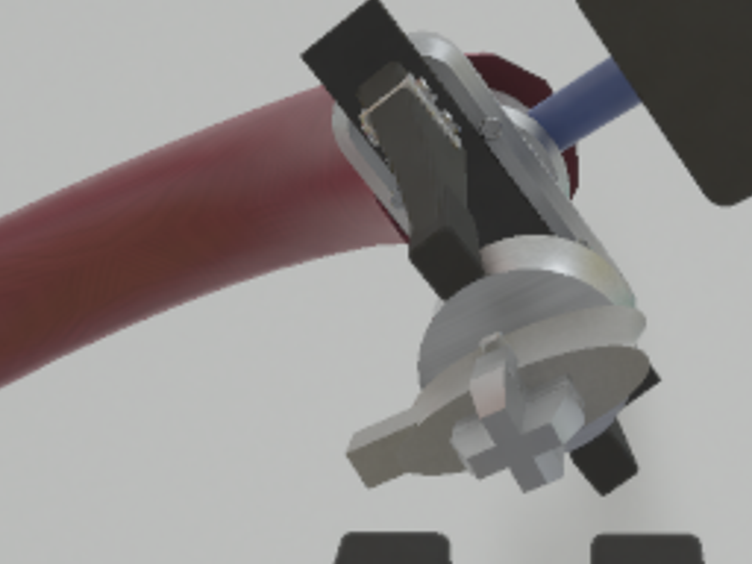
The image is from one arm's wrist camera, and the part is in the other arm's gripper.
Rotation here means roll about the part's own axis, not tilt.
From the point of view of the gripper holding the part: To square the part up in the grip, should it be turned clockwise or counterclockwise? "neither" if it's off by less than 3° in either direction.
Clockwise
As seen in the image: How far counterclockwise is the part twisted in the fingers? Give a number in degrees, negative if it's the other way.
-10
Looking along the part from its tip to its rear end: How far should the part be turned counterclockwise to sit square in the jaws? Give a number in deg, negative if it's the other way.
+10
